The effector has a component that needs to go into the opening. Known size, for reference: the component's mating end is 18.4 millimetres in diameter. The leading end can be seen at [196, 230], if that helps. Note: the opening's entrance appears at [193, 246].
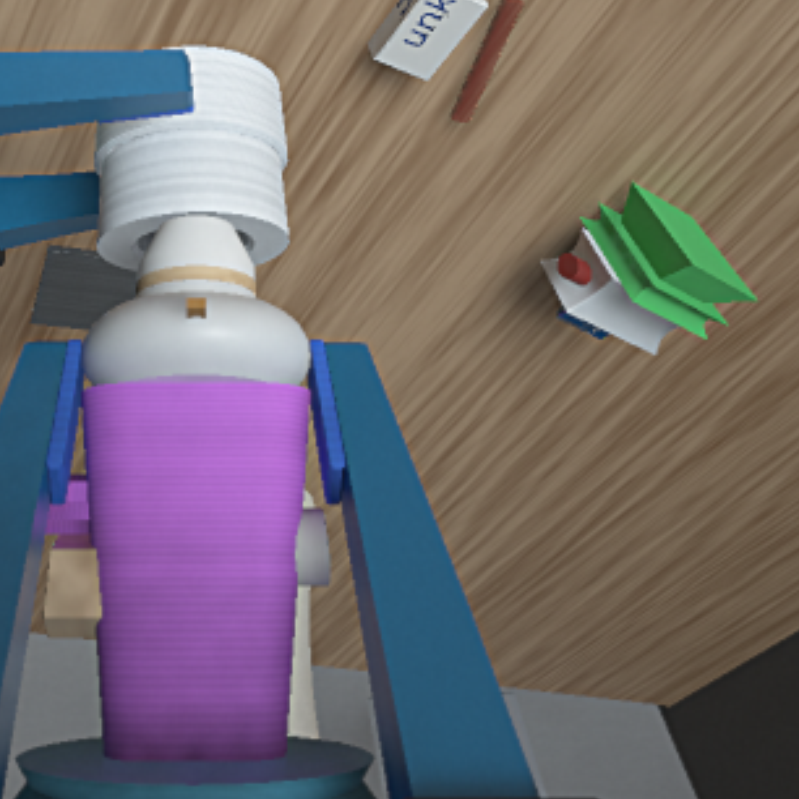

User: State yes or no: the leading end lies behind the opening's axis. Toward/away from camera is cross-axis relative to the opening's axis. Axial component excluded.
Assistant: No
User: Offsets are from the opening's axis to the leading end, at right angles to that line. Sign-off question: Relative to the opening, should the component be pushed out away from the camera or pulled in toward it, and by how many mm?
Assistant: Out away from the camera, 10.8 mm
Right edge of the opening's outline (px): [250, 244]
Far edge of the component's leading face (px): [196, 244]
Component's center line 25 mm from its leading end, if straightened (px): [201, 419]
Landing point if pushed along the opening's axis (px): [196, 225]
